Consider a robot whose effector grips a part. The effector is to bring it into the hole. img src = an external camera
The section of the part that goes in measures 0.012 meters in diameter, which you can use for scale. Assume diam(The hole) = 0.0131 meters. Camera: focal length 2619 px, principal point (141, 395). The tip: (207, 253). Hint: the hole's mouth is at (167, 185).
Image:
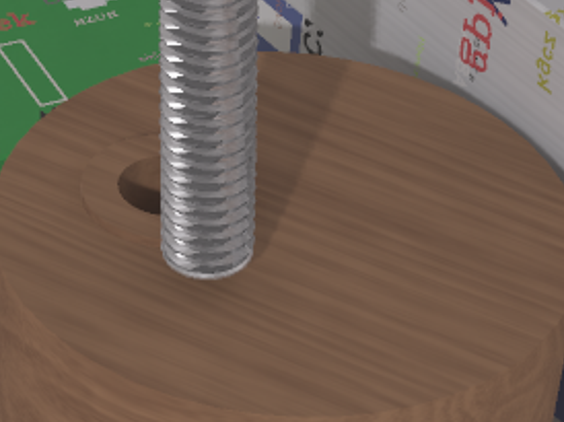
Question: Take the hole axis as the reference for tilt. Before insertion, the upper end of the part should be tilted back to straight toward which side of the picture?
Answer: Right
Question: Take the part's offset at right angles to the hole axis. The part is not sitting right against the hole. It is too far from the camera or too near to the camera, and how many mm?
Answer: Too near to the camera, by 17 mm.
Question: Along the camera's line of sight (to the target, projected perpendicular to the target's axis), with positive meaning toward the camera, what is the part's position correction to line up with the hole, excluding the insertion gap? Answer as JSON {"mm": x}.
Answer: {"mm": -17}
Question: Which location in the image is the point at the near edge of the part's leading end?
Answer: (206, 282)
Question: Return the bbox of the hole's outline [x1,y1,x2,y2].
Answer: [118, 156, 216, 215]
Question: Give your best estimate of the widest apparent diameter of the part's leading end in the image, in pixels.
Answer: 90
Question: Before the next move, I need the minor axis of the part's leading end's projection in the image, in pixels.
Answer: 56
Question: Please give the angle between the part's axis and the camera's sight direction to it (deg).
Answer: 51
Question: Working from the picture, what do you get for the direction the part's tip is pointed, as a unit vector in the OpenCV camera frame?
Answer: [0.01, 0.74, 0.67]
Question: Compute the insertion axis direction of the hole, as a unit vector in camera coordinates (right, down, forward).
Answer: [-0.04, 0.75, 0.66]
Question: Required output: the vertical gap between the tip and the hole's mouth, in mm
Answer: 2
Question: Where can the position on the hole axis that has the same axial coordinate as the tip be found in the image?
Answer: (167, 172)
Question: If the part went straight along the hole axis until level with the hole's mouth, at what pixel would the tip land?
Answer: (206, 266)
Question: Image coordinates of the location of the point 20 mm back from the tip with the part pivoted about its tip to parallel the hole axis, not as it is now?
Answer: (216, 124)
